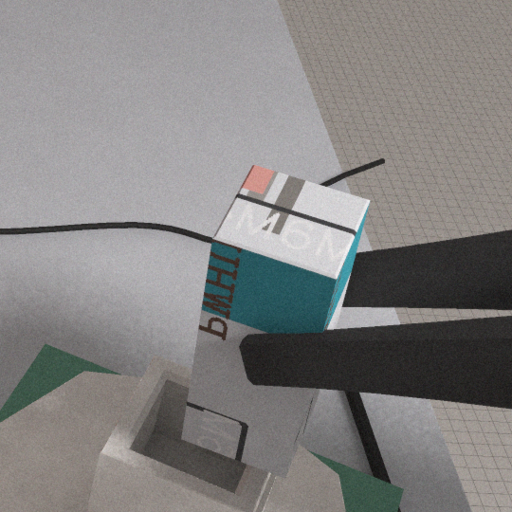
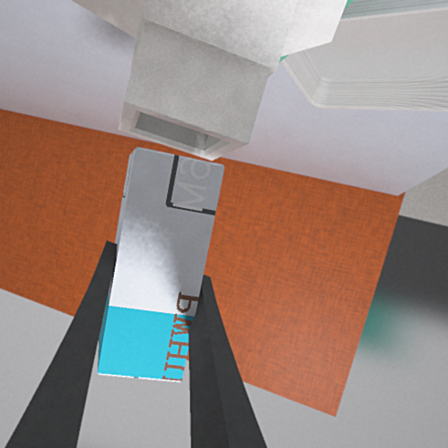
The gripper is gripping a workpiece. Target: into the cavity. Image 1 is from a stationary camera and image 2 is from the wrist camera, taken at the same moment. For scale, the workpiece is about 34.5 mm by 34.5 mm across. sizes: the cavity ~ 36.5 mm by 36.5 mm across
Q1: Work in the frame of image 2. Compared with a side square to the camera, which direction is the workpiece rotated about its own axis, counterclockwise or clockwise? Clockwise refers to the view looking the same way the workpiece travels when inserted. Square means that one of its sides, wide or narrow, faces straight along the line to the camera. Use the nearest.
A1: clockwise
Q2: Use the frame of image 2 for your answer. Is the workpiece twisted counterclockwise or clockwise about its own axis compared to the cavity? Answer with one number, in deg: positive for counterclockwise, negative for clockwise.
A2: -0.7
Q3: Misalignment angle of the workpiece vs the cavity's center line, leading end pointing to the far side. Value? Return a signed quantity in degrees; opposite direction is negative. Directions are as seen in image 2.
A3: -4.4
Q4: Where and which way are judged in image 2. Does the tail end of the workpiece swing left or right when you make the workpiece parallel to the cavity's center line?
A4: left
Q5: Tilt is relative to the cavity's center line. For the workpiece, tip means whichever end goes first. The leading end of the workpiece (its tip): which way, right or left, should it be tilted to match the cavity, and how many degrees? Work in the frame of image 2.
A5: Right, 5.5°
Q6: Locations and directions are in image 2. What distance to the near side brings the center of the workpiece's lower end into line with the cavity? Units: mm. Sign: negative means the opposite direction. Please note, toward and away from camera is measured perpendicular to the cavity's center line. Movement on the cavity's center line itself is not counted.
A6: -14
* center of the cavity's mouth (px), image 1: [200, 429]
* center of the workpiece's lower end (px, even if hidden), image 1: [249, 420]
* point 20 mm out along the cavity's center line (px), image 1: [212, 388]
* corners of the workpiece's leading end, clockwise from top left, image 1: [218, 368], [313, 402], [283, 477], [183, 439]
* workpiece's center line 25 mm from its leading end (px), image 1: [260, 370]
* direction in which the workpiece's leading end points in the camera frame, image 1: [-0.03, 0.72, 0.69]
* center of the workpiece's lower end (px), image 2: [173, 158]
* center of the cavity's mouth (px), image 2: [175, 136]
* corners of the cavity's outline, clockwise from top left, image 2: [140, 113], [225, 141], [202, 154], [133, 131]
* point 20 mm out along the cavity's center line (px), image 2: [163, 179]
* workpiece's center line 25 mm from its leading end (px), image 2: [162, 218]
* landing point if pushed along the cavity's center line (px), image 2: [181, 129]
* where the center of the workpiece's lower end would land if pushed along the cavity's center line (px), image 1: [241, 446]
